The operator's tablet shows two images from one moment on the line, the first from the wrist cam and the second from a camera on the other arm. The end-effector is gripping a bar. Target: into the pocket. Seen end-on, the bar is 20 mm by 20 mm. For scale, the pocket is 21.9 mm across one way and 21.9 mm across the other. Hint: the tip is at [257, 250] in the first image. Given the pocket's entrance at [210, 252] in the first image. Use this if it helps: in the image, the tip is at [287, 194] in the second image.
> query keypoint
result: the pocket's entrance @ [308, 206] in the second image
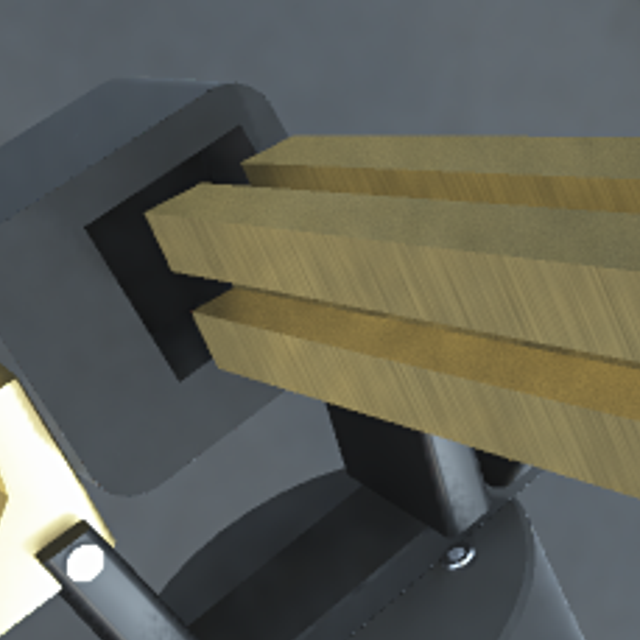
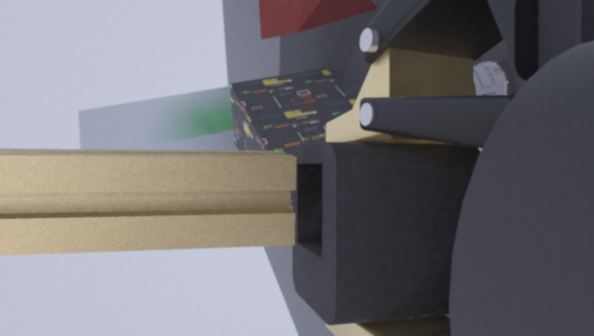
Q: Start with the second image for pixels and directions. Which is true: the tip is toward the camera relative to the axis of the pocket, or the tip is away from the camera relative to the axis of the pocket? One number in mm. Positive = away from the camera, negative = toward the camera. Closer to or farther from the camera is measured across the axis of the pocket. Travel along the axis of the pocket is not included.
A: -1.4

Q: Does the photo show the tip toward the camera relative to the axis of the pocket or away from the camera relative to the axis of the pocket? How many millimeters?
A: 1.4 mm toward

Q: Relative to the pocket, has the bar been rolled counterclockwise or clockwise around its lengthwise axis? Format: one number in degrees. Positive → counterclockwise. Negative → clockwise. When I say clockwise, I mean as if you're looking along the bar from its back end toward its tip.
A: -6

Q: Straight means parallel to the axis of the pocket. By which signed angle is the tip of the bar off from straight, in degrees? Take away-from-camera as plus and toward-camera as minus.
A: -3°

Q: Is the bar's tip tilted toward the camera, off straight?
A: Yes.
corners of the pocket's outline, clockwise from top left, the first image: [83, 227], [240, 124], [326, 275], [179, 382]
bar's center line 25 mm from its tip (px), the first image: [348, 263]
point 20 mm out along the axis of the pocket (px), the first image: [282, 271]
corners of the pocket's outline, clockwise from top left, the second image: [297, 163], [322, 162], [322, 258], [297, 243]
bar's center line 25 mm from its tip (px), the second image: [182, 195]
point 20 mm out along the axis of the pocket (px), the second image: [228, 208]
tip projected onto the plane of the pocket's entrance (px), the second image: [310, 194]
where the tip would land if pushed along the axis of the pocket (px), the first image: [237, 245]
